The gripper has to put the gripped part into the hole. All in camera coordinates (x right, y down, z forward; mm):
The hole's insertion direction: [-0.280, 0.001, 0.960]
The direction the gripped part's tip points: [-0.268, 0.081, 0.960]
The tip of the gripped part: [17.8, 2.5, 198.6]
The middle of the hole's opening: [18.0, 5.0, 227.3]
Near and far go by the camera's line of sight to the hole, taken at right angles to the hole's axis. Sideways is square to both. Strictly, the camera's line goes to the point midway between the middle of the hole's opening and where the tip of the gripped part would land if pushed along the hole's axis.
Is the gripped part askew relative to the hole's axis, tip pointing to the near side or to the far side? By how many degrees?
far side, 0.8 deg
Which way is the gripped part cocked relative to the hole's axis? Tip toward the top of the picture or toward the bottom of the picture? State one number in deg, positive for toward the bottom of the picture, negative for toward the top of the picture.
4.5
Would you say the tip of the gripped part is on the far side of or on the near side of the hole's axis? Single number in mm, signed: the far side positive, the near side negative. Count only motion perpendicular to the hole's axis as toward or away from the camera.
-8.3
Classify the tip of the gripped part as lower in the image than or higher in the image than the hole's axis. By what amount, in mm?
higher, 2.0 mm
